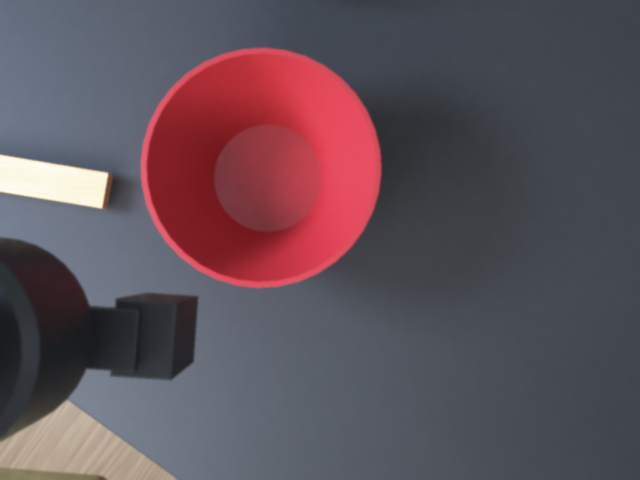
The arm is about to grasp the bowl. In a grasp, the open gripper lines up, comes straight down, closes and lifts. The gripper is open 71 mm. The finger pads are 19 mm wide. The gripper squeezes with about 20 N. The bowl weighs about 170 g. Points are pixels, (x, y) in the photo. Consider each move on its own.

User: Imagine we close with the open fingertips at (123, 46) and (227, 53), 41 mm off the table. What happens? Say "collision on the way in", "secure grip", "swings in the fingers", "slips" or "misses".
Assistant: collision on the way in

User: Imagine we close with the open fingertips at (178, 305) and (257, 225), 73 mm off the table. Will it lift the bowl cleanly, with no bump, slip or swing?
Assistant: No
